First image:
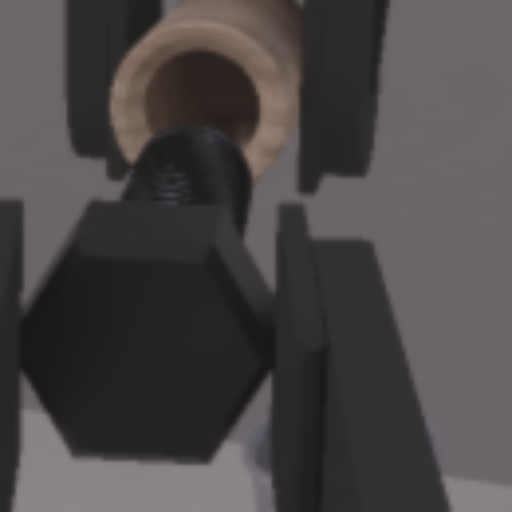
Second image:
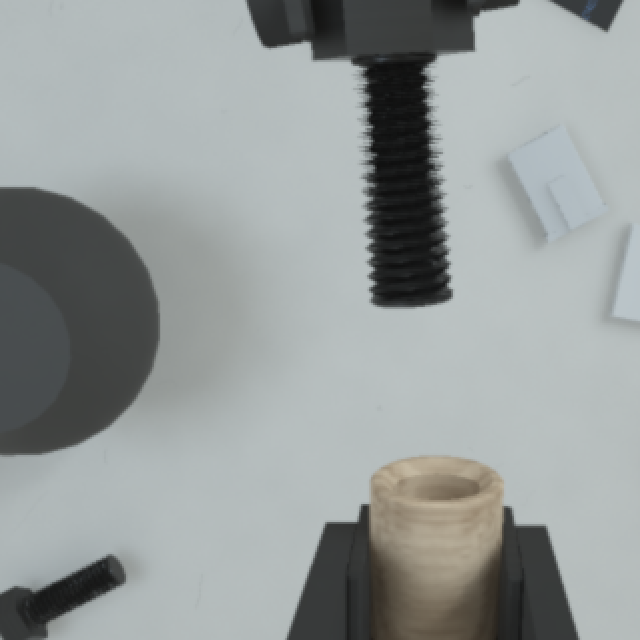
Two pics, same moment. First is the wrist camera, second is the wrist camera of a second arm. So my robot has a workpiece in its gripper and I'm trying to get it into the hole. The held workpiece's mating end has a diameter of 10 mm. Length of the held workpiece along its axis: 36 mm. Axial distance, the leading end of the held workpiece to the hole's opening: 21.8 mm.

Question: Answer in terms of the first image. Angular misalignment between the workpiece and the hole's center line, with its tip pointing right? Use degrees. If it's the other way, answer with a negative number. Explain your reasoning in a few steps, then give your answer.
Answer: Tip at x=193, y=180
30 mm back along its center line: x=150, y=324
If it were straight, that would be at x=113, y=294
The difference has a component of 36.4 px right
At about 14.61 px/mm, that's 36.4 / 14.61 = 2.5 mm
Its rear end leans asin(2.5 / 30) = 5° that way, so its tip points left
Answer: -5

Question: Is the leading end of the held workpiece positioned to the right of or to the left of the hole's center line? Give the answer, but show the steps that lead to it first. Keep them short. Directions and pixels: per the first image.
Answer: Tip at x=193, y=180, hole at x=199, y=111
Gap along the axis ≈ 21.8 mm
Pushed straight in, it lands at x=236, y=118
Its miss has a component of 37.7 px right
Scale that way ≈ 11.08 px/mm
Offset = 37.7 / 11.08 = 3.4 mm
Answer: right

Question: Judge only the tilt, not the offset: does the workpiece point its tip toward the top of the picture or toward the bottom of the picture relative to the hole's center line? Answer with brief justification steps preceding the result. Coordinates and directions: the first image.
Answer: Tip at x=193, y=180
30 mm back along its center line: x=150, y=324
If it were straight, that would be at x=113, y=294
The difference has a component of 29.7 px toward the bottom of the picture
At about 14.32 px/mm, that's 29.7 / 14.32 = 2.1 mm
Its rear end leans asin(2.1 / 30) = 4° that way, so its tip points toward the top of the picture
Answer: up

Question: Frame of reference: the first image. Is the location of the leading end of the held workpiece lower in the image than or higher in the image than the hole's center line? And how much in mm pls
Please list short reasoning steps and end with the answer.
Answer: Tip at x=193, y=180, hole at x=199, y=111
Gap along the axis ≈ 21.8 mm
Pushed straight in, it lands at x=236, y=118
Its miss has a component of 5.5 px toward the bottom of the picture
Scale that way ≈ 10.95 px/mm
Offset = 5.5 / 10.95 = 0.5 mm
Answer: lower, 0.5 mm
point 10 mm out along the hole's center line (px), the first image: x=178, y=138
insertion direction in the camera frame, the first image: [0.14, -0.16, 0.98]
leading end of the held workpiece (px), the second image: x=411, y=301
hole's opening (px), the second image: x=437, y=478
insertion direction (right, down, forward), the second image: [-0.03, 0.96, 0.29]
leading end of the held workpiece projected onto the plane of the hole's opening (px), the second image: x=409, y=476

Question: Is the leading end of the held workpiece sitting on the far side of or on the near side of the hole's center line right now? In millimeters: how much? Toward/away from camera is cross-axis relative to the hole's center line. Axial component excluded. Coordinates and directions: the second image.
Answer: far side, 0.4 mm
